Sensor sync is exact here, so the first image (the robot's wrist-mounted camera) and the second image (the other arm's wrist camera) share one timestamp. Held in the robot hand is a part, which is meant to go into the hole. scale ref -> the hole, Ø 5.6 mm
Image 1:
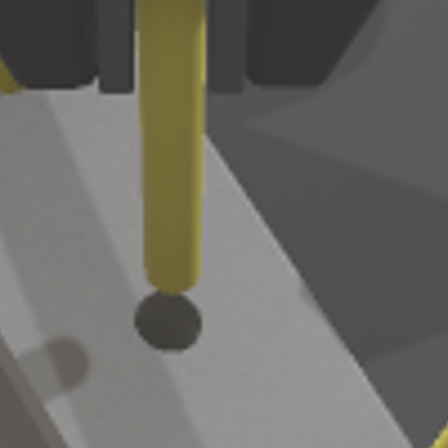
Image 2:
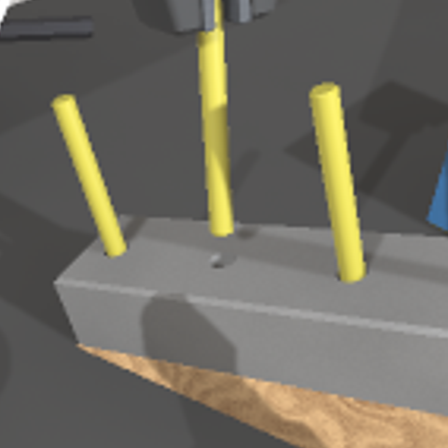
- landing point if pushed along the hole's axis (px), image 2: [228, 259]
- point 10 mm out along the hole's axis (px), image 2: [211, 217]
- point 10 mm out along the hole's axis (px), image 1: [194, 260]
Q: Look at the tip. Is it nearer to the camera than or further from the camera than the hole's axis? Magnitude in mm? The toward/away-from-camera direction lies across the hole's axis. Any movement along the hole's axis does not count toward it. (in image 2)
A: 0.5 mm nearer
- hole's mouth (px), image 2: [222, 260]
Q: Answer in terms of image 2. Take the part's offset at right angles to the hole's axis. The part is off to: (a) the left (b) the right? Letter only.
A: b
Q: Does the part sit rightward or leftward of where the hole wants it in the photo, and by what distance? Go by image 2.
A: Rightward, 1.2 mm
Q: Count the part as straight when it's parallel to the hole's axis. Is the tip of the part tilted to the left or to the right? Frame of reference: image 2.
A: The tip is tilted to the left.
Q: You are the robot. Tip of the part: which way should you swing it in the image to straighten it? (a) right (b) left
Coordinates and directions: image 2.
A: a
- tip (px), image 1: [172, 271]
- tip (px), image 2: [221, 232]
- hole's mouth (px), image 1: [168, 321]
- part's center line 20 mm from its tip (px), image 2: [215, 130]
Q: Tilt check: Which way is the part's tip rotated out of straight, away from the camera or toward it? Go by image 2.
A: The tip is rotated 6° toward the camera.
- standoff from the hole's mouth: 6.4 mm
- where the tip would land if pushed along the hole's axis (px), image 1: [157, 310]
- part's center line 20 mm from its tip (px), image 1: [172, 133]
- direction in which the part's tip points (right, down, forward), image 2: [0.13, 0.82, 0.56]
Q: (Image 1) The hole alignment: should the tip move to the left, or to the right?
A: right
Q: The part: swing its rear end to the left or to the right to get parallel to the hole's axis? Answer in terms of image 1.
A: right
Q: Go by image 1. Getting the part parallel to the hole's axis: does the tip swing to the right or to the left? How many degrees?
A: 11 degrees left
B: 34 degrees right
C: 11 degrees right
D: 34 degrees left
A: A
